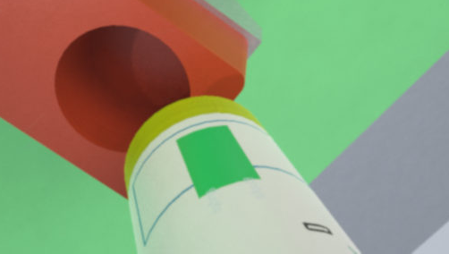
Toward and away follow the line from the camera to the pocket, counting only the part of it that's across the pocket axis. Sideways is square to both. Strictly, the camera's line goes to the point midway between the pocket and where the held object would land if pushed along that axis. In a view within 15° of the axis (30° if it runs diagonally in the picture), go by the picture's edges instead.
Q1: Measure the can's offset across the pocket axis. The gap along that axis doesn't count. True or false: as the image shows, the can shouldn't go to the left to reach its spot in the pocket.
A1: False

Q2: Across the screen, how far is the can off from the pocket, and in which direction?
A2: 31.0 mm to the right

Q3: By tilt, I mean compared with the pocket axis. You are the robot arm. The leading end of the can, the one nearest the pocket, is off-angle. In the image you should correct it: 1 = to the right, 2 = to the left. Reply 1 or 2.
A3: 1

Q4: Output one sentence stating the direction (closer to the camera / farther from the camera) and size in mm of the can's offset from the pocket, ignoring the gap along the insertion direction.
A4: The can is 1.1 mm farther from the camera.
